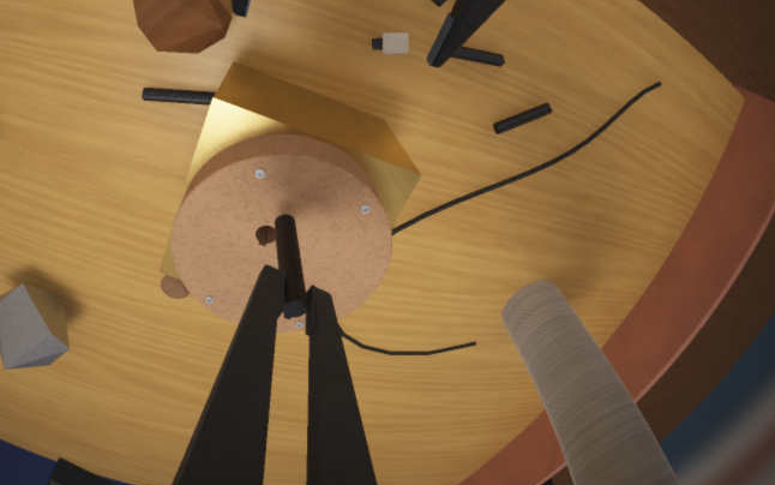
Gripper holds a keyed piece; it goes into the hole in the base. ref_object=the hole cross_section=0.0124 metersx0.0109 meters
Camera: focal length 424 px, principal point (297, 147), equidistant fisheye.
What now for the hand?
Tilt the keyed piece's back end 4° left and 5° toward the camera, pivoting on its tip. Twist it 7° counterclockwise, as seen from its back end. Shift the keyed piece 0.85 cm left and 1.35 cm away from the camera. Then push it straight in.
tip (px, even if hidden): (284, 221)
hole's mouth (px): (266, 234)
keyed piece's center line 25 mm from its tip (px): (289, 259)
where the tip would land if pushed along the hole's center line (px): (284, 211)
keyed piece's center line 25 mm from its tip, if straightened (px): (285, 255)
